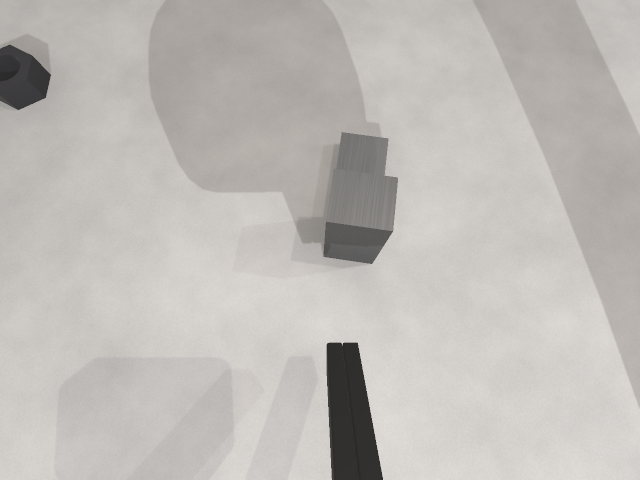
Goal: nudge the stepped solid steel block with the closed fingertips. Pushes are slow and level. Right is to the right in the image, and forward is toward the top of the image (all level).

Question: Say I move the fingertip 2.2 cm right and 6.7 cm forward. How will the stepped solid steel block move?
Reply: It slides, and turns counterclockwise by about 20° (seen from above).

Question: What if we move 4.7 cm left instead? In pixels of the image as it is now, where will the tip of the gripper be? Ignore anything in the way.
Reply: (221, 359)

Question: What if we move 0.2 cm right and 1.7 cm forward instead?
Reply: (345, 314)

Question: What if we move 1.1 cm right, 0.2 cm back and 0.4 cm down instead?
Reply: (367, 364)

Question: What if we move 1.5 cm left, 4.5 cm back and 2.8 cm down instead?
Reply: (305, 470)

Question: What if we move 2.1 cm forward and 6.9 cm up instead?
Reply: (361, 267)

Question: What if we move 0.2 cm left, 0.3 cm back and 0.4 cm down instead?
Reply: (335, 367)
